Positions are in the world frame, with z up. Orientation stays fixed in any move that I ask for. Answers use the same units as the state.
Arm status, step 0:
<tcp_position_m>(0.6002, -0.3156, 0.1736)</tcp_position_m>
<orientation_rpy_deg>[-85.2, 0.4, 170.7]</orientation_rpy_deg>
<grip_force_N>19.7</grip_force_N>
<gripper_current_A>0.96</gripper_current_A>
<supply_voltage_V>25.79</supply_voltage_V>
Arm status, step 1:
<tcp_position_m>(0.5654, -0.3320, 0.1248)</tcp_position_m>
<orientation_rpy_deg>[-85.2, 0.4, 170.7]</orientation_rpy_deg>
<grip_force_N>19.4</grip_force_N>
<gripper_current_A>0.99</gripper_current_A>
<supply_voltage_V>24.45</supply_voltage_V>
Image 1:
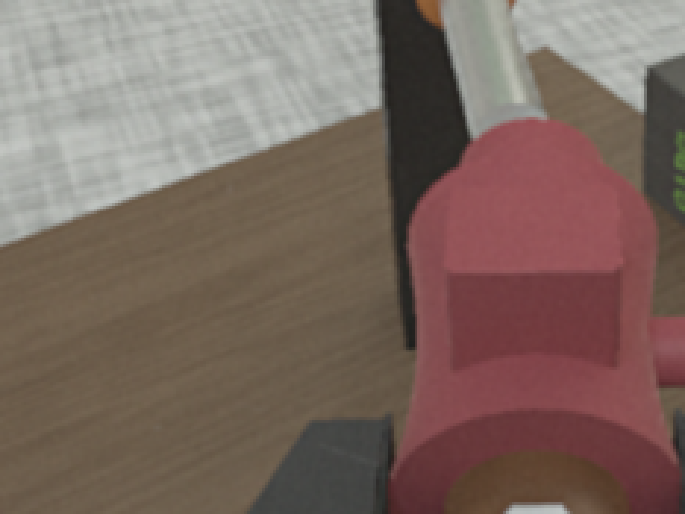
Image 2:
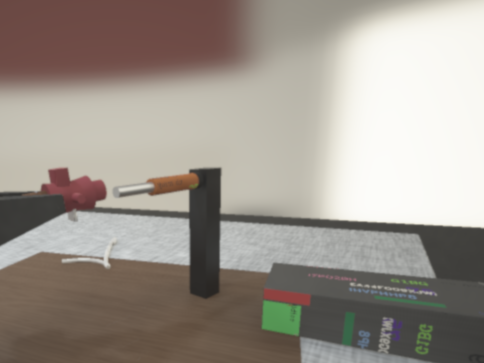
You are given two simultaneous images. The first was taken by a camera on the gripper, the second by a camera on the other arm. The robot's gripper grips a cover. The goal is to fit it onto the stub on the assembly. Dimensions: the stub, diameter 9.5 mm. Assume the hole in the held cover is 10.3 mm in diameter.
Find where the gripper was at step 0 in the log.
(0.6002, -0.3156, 0.1736)
